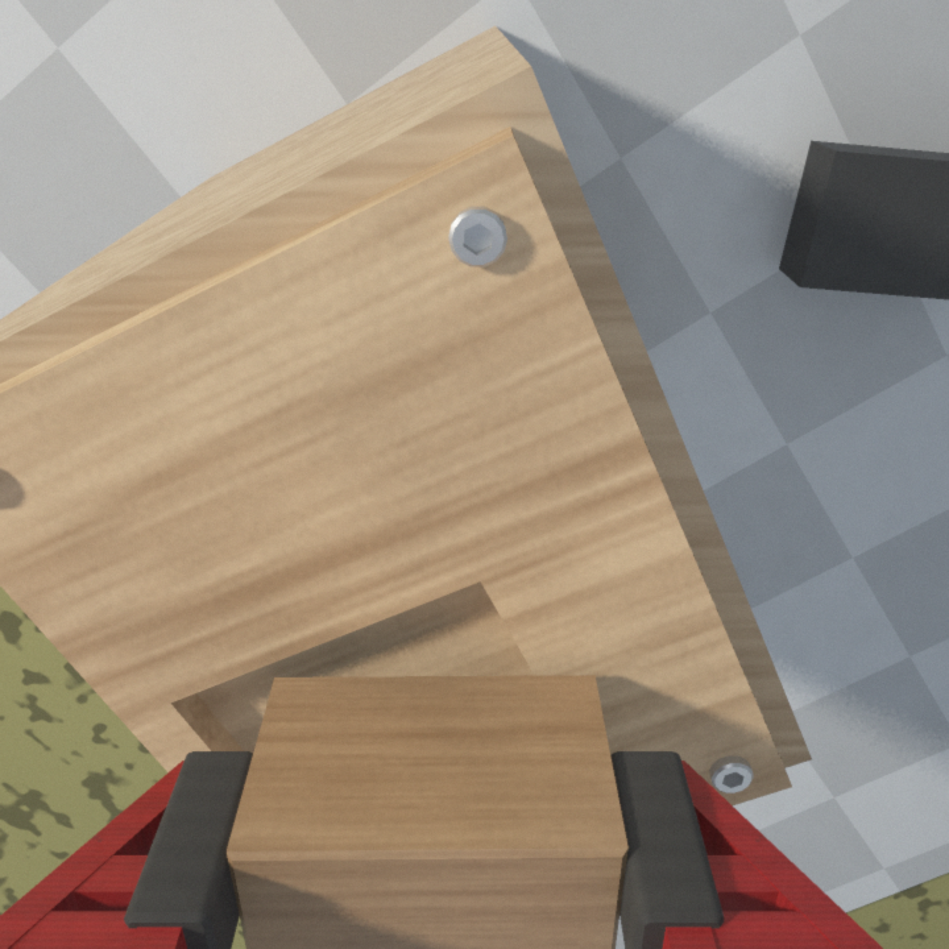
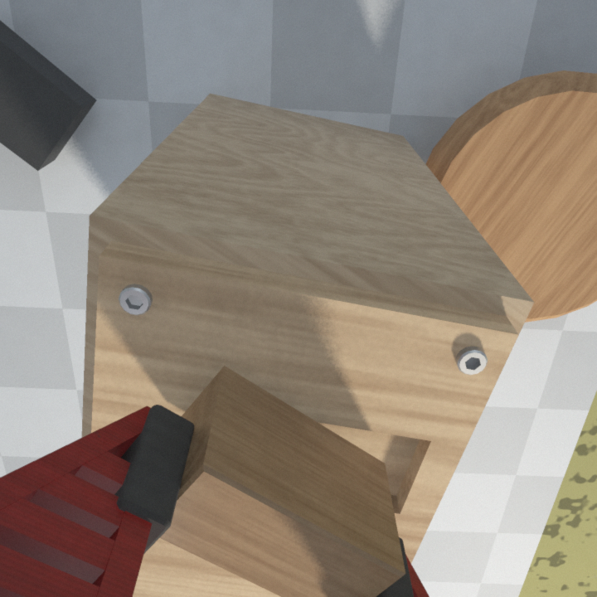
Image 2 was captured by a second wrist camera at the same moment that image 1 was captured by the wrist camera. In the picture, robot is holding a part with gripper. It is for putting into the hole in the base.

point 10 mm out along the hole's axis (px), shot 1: [350, 779]
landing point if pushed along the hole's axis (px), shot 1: [437, 715]
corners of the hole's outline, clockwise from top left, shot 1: [170, 703], [480, 581], [552, 706], [261, 809]

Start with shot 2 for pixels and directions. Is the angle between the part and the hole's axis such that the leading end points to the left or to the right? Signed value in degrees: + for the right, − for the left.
0

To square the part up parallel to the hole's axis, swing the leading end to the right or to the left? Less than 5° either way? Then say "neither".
neither

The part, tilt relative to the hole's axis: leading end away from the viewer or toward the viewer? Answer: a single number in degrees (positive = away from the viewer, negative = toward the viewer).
+1
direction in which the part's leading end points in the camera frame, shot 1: [-0.01, -0.48, 0.88]
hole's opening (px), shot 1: [362, 705]
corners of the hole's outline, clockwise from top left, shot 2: [216, 405], [431, 441], [400, 514], [202, 484]
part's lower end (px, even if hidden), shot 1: [436, 724]

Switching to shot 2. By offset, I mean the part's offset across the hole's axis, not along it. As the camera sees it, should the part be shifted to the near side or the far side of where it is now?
the far side

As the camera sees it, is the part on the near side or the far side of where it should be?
the near side
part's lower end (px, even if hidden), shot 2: [282, 441]
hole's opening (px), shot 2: [314, 463]
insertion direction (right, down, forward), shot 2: [0.00, -0.47, 0.88]
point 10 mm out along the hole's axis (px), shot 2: [315, 510]
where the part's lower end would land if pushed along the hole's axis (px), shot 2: [282, 436]

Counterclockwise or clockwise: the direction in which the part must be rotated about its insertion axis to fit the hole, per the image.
counterclockwise
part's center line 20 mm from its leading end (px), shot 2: [278, 547]

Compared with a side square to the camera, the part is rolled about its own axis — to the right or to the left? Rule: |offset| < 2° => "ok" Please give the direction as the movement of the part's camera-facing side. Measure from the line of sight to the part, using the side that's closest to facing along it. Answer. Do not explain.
right
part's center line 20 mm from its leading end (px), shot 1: [430, 898]

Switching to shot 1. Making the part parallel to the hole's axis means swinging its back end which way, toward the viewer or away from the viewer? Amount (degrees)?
0°
